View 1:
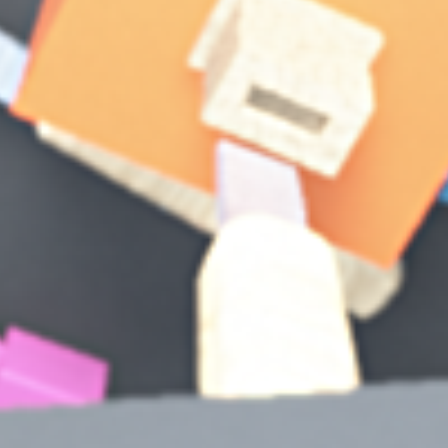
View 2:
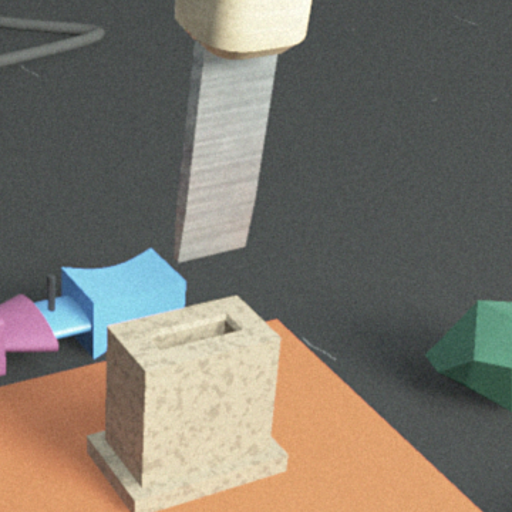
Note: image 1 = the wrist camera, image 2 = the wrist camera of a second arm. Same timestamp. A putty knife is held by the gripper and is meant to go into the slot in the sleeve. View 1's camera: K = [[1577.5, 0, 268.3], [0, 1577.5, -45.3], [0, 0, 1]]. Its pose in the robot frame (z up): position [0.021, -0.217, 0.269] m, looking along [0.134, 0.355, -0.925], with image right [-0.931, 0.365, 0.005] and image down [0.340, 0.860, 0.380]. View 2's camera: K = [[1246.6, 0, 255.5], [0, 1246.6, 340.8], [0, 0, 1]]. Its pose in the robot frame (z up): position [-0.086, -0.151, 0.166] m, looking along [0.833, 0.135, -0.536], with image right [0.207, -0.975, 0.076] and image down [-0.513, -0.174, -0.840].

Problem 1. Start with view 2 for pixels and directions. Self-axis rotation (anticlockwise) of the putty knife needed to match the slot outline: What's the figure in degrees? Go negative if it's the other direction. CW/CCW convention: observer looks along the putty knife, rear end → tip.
-3
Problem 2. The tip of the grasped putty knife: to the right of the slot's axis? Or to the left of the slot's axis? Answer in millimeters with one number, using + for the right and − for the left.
1
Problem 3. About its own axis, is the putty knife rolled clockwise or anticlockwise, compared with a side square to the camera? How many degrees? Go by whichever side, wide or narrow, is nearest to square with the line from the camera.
35° anticlockwise
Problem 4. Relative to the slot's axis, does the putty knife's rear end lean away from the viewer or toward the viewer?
Toward
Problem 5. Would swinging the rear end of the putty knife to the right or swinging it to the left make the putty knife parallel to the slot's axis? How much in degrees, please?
3° left
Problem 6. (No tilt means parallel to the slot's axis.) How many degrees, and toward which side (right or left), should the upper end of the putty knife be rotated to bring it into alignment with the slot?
3° to the left
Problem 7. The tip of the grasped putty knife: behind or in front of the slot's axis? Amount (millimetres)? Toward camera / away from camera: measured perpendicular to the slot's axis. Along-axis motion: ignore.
4 mm behind
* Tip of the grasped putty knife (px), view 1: [256, 157]
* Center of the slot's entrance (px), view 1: [287, 113]
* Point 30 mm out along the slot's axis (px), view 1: [291, 231]
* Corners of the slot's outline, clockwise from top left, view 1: [254, 87], [331, 120], [319, 140], [243, 107]
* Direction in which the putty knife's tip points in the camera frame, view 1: [-0.05, -0.29, 0.96]
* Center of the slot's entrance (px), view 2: [193, 331]
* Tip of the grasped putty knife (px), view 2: [209, 252]
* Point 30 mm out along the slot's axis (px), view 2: [205, 126]
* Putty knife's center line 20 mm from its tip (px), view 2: [227, 120]
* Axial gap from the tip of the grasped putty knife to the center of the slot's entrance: 10 mm
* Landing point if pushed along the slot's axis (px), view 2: [205, 316]
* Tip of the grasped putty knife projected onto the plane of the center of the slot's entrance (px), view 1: [256, 121]
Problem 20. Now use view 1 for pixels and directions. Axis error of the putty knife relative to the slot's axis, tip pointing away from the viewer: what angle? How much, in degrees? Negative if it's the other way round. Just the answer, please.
5
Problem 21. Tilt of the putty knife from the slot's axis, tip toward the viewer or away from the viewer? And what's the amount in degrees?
5° away
